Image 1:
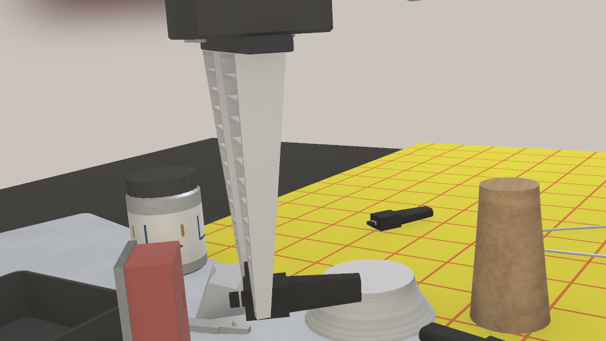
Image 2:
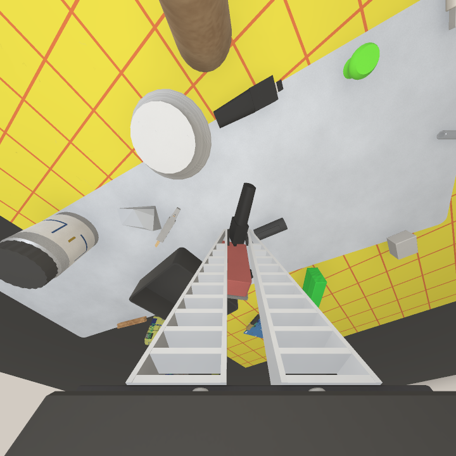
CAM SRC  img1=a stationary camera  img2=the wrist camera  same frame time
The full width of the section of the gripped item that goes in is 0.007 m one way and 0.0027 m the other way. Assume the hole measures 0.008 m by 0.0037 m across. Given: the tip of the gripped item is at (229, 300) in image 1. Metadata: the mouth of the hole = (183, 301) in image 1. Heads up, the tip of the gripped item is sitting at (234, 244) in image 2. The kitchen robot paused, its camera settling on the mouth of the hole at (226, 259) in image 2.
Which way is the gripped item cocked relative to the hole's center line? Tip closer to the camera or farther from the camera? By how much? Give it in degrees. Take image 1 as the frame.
0°
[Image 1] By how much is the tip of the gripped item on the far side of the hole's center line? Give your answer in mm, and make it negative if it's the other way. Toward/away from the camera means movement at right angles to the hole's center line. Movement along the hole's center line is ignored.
-3.6
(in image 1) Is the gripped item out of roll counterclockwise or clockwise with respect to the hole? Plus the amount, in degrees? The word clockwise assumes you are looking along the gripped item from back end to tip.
Unclear from this view: somewhere between 2° counterclockwise and 33° counterclockwise. A closer look or another angle would help.
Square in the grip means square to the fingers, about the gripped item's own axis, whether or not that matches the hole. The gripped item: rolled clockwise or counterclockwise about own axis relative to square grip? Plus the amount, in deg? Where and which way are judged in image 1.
Can't tell exactly from this view: probably between 1° counterclockwise and 32° counterclockwise. A closer look or another angle would help.
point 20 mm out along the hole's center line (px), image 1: (226, 297)
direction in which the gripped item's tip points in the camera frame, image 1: [-0.99, 0.09, -0.07]
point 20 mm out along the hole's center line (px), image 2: (230, 245)
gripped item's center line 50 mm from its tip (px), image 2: (246, 198)
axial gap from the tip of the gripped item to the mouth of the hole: 21.6 mm
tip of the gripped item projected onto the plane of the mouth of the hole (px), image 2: (230, 260)
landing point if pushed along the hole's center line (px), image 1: (183, 304)
